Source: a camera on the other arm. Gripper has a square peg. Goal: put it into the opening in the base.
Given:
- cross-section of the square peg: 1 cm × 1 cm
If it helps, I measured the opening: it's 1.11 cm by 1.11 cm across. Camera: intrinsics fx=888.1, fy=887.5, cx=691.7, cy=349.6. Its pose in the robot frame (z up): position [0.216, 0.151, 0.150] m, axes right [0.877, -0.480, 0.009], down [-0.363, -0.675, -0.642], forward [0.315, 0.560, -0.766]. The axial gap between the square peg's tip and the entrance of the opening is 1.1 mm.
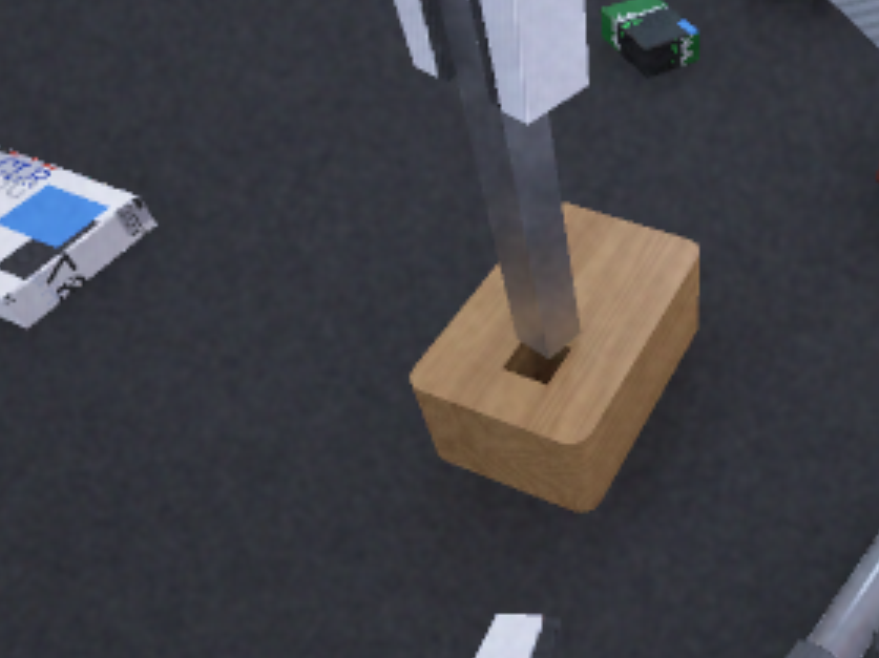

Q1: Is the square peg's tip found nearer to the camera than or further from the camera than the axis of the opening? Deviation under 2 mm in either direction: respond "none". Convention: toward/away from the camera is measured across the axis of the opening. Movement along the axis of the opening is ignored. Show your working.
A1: Lower end at (549, 337), opening at (537, 358)
Gap along the axis ≈ 1.1 mm
Pushed straight in, it lands at (549, 340)
Its miss has a component of 15.8 px further from the camera
Scale that way ≈ 3.46 px/mm
Offset = 15.8 / 3.46 = 4.6 mm
Answer: further
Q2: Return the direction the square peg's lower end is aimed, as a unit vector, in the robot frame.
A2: [0.00, -0.04, -1.00]
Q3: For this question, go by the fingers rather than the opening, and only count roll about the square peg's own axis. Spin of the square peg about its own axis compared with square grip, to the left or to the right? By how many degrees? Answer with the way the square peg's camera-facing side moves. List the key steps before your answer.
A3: Across its lower end, its midline runs from (534, 349) to (563, 325)
Square in the fingers, that would run from (534, 349) to (563, 325)
So it's rolled about 0°
Answer: 0 degrees
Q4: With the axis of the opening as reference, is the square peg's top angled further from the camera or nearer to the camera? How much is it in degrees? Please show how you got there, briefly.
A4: If it were straight, the square peg would be seen about 42° from end-on
It's seen about 44° from end-on
Its top leans 44 - 42 = 2° further from the camera, so its lower end points nearer to the camera
Answer: further, 2 degrees
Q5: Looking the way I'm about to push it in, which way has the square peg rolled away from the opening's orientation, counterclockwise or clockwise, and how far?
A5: Clockwise, 15°.
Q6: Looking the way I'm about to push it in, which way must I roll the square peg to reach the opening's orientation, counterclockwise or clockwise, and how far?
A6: Counterclockwise, 15°.
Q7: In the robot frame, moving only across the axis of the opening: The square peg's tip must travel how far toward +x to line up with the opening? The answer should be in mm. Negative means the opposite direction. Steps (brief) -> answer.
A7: Move to the right ≈ -3.3 mm, along [0.97, -0.25, 0.00]
Move further from the camera ≈ -4.6 mm, along [0.25, 0.97, 0.00]
x: -3.3 × 0.97 + -4.6 × 0.25 = -4.4 mm
Answer: -4.4
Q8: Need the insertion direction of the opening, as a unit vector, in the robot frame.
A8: [0.00, 0.00, -1.00]
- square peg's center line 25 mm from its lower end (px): (533, 251)
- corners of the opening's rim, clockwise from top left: (527, 333), (572, 348), (547, 385), (501, 368)
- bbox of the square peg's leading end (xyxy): [519, 316, 578, 358]
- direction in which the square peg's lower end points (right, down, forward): [0.01, 0.67, 0.75]
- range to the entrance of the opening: 19.6 cm
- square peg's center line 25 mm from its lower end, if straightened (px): (534, 254)
